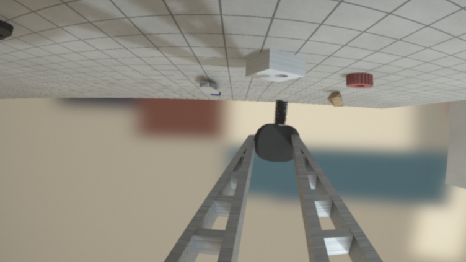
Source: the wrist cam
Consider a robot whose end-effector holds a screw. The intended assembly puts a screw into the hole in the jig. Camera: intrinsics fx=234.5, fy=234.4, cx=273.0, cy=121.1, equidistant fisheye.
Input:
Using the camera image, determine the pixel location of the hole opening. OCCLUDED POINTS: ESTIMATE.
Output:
(281, 75)

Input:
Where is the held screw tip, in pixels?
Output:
(282, 100)

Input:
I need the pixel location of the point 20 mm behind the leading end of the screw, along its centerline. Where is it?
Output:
(278, 134)

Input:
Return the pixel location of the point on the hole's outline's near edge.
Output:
(281, 74)

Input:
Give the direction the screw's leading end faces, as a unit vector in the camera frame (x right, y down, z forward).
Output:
[0.09, -0.99, 0.05]

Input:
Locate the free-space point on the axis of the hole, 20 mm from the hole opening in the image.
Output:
(280, 108)

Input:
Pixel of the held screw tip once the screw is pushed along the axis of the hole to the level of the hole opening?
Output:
(282, 74)

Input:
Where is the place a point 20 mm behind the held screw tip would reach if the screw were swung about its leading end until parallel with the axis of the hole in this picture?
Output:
(281, 134)

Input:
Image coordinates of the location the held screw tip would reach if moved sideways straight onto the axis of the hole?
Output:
(280, 101)

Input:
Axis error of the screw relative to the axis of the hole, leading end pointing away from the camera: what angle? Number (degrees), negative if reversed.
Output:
1.9

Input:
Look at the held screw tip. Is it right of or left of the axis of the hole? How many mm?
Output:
0.9 mm right

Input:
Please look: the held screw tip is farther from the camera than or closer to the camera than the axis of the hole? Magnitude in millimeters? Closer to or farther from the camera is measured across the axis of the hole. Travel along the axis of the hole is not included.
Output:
Unclear from this view: somewhere between 15.0 mm closer and 3.0 mm closer. A closer look or another angle would help.

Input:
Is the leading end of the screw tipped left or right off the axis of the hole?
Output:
right

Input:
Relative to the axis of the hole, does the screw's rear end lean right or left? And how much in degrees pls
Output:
3.5° left
